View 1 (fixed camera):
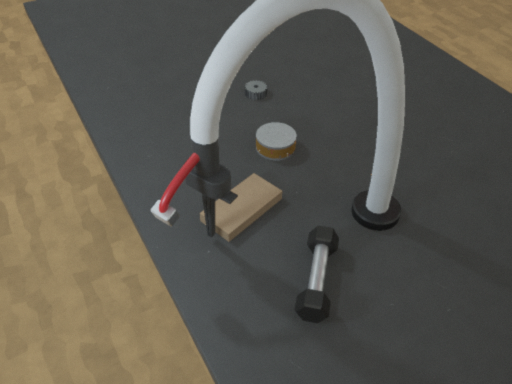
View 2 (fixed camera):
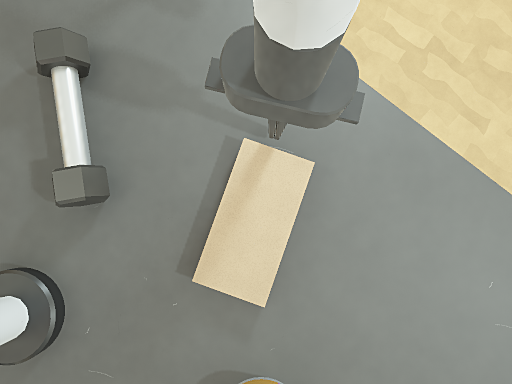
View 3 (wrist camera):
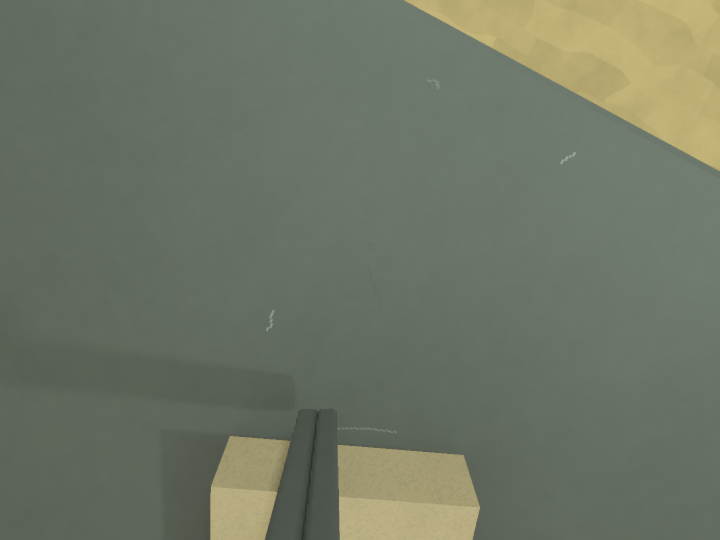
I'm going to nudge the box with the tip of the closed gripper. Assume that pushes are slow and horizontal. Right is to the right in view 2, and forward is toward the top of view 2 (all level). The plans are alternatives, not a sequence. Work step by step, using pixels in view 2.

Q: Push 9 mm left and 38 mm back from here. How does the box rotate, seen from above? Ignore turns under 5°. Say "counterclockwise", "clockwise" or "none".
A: Center of mass: (254, 221)
Path: (275, 133) to (266, 170)
The line of the push goes through the center of mass.
That leaves almost no lever to turn it.
Answer: none

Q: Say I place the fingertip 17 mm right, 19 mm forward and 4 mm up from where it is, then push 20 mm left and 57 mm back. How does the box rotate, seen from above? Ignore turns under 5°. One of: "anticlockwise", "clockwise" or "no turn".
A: Center of mass: (254, 221)
Path: (291, 114) to (271, 170)
The line of the push goes through the center of mass.
That leaves almost no lever to turn it.
Answer: no turn

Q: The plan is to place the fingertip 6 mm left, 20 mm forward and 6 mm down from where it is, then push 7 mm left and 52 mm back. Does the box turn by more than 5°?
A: Center of mass: (254, 221)
Path: (268, 116) to (261, 166)
The line of the push goes through the center of mass.
That leaves almost no lever to turn it.
Answer: No.
